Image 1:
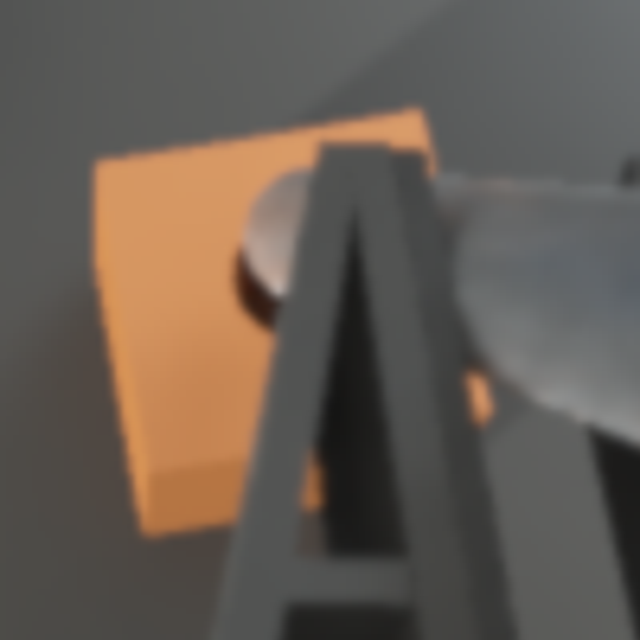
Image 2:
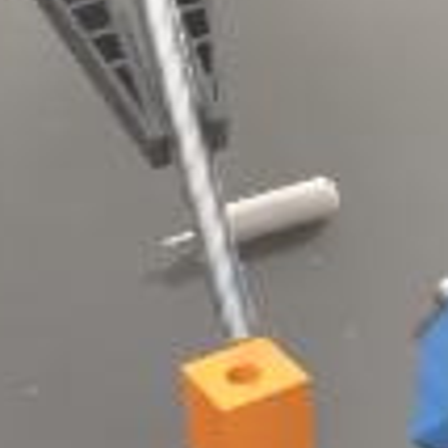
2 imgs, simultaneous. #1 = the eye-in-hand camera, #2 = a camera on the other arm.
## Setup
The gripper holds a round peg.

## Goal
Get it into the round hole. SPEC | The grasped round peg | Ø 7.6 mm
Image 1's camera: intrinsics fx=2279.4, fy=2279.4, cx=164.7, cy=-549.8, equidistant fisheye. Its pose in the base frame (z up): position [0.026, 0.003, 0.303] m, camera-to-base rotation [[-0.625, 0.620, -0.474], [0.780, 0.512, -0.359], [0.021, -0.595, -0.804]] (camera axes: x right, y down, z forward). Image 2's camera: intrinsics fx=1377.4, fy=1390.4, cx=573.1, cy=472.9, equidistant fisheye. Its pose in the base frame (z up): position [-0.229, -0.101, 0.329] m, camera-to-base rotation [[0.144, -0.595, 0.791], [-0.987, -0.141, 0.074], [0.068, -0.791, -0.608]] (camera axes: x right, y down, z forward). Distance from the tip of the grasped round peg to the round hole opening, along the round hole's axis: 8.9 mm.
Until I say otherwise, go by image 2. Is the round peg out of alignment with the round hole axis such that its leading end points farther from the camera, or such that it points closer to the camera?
closer

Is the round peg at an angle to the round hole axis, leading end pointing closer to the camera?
yes

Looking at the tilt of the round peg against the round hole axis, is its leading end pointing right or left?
right

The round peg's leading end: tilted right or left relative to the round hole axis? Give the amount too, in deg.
right, 11°
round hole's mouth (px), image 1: (298, 276)
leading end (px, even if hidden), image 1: (310, 233)
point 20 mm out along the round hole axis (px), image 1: (327, 171)
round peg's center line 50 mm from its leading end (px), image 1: (568, 294)
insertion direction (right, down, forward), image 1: [-0.02, 0.59, 0.80]
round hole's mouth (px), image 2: (243, 374)
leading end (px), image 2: (240, 337)
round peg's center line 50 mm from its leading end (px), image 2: (177, 94)
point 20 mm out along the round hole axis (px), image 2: (236, 289)
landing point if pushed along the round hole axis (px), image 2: (243, 374)
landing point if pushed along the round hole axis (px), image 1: (298, 276)

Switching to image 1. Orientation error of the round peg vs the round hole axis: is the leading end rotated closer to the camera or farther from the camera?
farther
